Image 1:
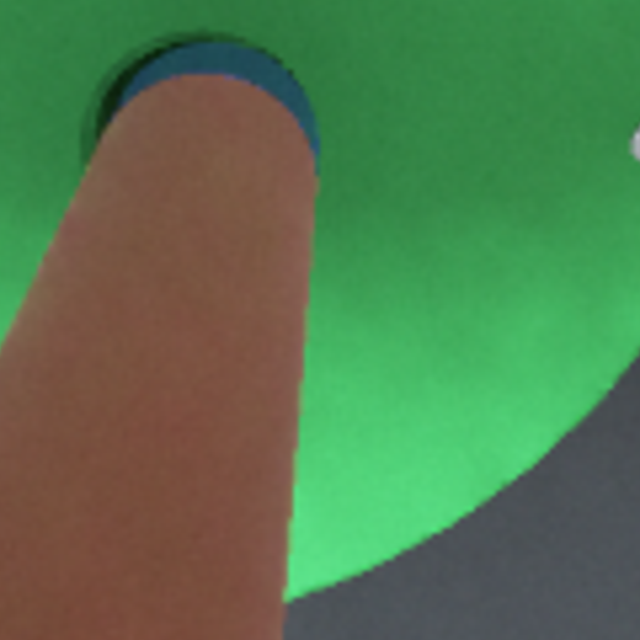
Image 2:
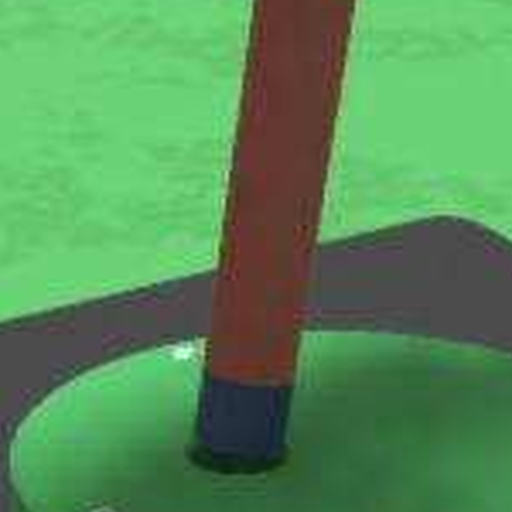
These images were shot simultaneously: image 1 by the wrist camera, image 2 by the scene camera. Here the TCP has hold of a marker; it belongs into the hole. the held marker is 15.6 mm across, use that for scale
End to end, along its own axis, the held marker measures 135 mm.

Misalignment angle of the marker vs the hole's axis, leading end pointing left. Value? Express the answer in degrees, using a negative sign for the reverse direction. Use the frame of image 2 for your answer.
6
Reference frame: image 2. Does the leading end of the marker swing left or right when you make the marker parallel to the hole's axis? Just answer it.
Right
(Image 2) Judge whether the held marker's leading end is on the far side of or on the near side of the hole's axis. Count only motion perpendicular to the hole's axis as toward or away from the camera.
Near side
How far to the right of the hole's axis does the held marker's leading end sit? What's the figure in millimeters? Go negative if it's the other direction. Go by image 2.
0
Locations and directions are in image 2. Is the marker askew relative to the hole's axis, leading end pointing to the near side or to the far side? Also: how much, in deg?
Near side, 2°
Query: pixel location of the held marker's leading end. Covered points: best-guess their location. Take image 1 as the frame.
(215, 141)
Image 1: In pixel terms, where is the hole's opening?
(198, 144)
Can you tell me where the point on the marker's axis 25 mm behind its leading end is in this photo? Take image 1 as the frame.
(193, 223)
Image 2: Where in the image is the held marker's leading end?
(238, 443)
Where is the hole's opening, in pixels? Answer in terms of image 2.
(237, 452)
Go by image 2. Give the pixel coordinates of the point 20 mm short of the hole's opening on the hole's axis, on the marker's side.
(241, 341)
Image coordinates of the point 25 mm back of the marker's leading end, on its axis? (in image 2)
(259, 301)
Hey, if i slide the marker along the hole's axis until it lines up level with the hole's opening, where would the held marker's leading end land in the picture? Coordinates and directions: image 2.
(237, 456)
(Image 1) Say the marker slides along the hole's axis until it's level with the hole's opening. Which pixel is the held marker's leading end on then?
(214, 132)
